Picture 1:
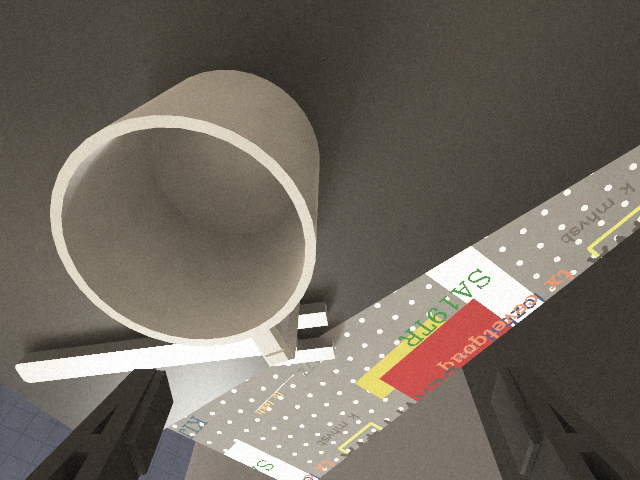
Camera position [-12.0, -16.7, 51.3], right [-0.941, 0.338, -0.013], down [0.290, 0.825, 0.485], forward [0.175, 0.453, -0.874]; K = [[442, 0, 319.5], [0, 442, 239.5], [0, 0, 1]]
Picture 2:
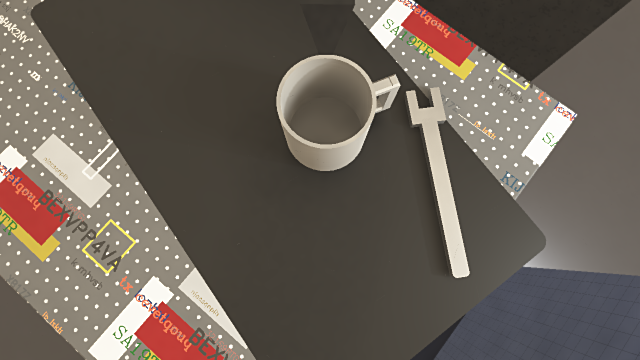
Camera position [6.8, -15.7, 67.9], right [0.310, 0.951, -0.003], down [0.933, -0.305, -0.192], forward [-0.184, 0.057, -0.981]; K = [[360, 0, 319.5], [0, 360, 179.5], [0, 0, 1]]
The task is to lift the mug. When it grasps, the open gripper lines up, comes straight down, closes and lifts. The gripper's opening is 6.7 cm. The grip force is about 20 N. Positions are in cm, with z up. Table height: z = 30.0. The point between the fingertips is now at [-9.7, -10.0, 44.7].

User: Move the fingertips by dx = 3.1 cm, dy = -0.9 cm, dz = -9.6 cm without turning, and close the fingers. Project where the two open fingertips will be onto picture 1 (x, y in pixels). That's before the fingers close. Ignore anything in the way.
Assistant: [165, 203] and [331, 201]

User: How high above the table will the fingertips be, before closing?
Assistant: 5.1 cm

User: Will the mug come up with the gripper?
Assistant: Yes.

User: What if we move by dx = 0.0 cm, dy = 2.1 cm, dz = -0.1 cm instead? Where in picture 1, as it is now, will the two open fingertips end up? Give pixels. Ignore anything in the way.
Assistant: [215, 443] and [506, 442]

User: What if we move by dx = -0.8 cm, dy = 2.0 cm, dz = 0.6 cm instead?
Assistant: [239, 461] and [556, 461]
